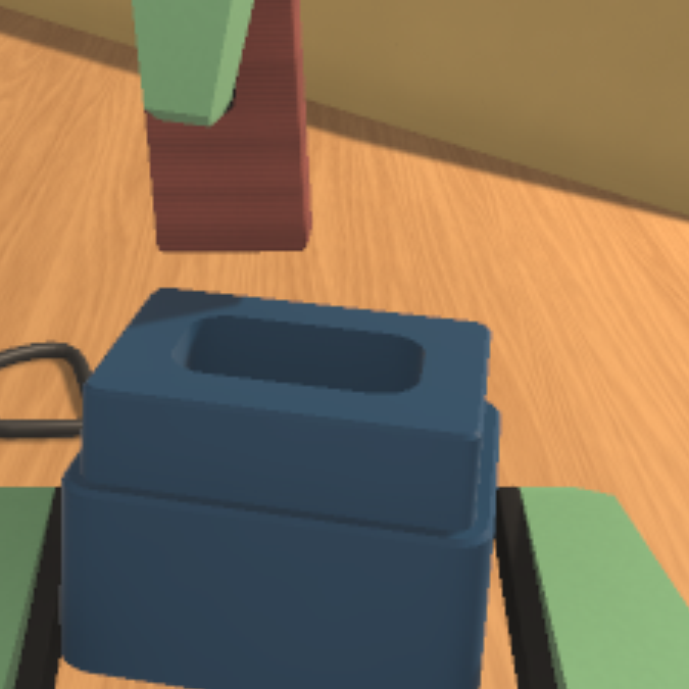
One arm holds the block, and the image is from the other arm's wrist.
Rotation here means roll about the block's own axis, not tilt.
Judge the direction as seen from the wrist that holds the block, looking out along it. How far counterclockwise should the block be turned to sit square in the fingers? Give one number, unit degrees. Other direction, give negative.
-2.7
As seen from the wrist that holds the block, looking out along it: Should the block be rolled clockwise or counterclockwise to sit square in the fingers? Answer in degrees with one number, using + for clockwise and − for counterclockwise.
2.7
